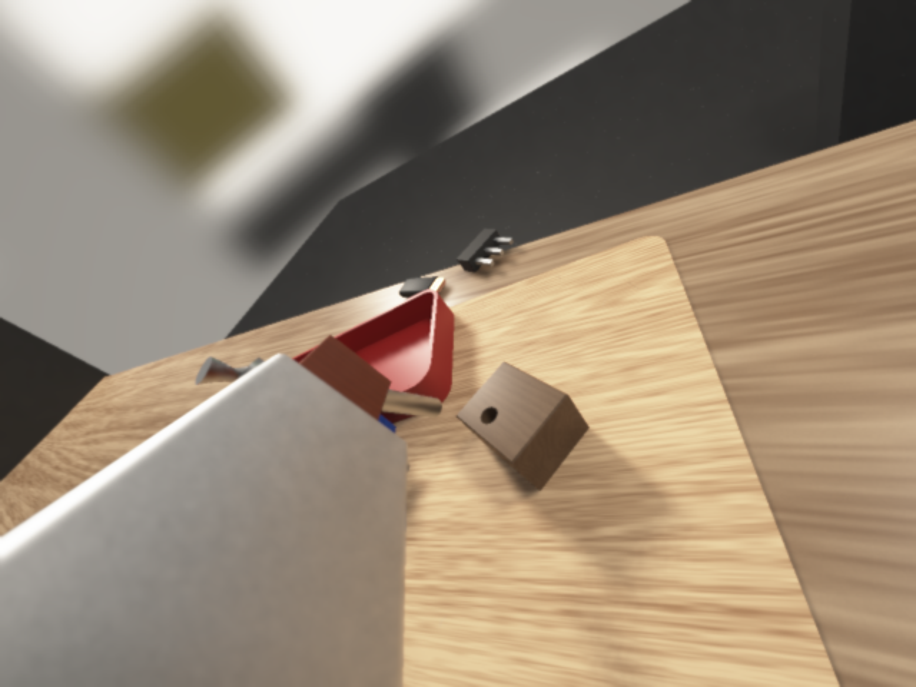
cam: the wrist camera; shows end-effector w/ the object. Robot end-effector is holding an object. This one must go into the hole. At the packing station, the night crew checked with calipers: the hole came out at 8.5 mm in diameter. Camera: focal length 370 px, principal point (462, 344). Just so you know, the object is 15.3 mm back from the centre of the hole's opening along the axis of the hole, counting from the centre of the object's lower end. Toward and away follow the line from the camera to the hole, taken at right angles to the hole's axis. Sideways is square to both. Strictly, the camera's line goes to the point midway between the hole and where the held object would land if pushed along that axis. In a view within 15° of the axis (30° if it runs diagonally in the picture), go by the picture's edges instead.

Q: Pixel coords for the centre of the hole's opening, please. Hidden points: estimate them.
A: (489, 415)
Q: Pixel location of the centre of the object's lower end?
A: (435, 408)
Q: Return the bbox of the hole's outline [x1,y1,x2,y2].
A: [480, 406, 497, 424]
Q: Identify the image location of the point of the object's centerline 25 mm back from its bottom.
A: (395, 401)
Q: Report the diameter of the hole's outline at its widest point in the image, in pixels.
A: 20 px
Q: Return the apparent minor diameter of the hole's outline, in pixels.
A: 15 px
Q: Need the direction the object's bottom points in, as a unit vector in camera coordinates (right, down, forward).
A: [0.54, 0.24, 0.81]
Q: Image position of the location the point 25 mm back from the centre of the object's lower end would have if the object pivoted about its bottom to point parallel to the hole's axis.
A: (399, 374)
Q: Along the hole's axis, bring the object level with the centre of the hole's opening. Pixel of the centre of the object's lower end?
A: (454, 425)
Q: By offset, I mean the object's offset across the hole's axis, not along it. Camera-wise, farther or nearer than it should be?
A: Farther
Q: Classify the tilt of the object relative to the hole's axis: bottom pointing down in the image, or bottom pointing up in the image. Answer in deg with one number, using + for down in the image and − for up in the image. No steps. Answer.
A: -18
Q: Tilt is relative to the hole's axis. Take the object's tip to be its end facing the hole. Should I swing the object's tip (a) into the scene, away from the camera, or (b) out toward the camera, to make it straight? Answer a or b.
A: b
